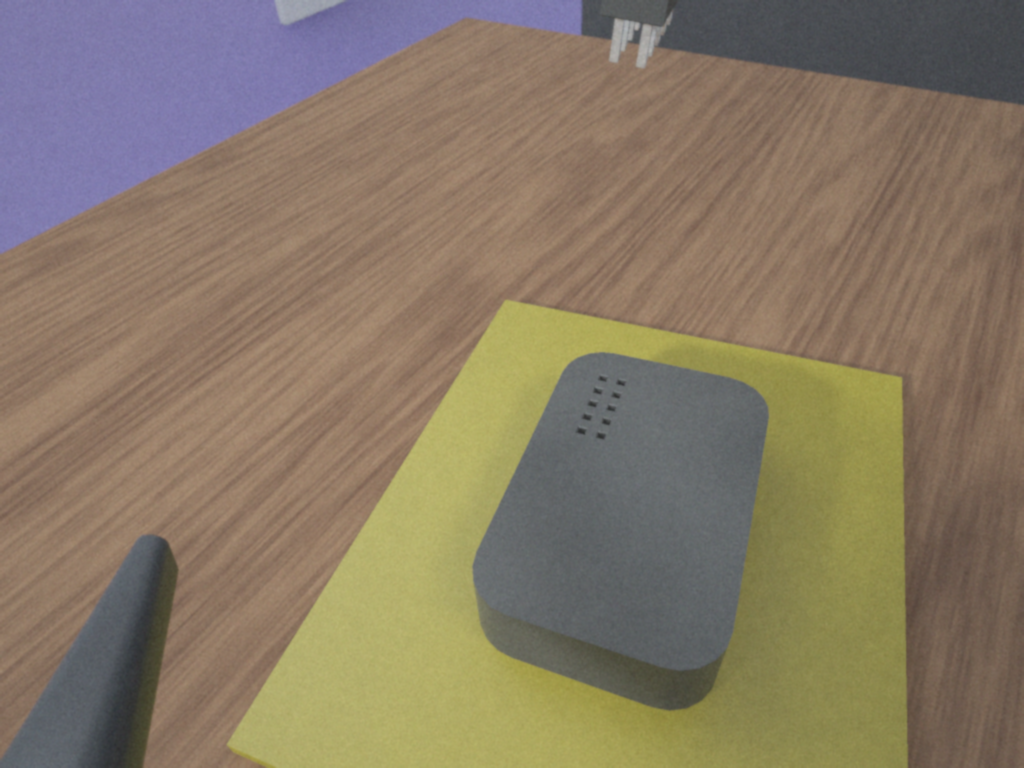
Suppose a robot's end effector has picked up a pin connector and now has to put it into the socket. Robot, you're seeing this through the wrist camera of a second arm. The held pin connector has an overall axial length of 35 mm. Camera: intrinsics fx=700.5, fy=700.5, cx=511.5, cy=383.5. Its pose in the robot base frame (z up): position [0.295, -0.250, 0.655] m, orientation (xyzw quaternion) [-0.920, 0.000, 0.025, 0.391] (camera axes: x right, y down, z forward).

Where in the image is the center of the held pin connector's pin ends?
(641, 40)

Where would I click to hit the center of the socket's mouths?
(602, 405)

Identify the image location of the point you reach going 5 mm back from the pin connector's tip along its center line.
(645, 13)

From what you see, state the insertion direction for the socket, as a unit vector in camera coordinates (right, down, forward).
[0.05, 0.72, 0.69]

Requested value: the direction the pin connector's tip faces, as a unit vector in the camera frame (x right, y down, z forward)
[-0.03, 0.65, 0.76]

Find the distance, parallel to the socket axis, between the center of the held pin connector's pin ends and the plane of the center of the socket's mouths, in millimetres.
85.9 mm

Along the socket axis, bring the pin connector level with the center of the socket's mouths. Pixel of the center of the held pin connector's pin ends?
(616, 368)

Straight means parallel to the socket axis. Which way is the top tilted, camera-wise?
Toward the camera.

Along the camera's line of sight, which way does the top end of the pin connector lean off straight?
Toward the camera

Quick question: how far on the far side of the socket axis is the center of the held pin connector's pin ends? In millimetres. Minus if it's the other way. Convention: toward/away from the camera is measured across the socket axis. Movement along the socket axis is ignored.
14.5

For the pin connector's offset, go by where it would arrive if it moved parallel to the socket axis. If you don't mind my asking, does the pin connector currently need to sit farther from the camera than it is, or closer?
closer

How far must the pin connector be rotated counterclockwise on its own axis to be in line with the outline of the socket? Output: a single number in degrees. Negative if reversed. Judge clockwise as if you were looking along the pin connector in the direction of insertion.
0

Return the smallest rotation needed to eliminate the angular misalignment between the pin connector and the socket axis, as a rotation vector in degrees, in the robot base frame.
[-6, -5, 0]

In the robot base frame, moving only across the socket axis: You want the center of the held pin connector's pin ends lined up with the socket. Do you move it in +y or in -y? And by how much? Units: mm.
14.0 mm -y

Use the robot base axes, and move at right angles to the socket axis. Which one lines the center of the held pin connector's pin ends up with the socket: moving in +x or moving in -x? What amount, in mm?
4.9 mm -x

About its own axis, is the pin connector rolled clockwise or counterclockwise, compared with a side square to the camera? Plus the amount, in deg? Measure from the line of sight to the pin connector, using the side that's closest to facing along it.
10 degrees clockwise

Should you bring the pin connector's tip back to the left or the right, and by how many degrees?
The right, 5°

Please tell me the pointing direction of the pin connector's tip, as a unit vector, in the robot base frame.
[-0.08, 0.10, -0.99]

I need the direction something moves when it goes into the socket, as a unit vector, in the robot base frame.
[0.00, 0.00, -1.00]
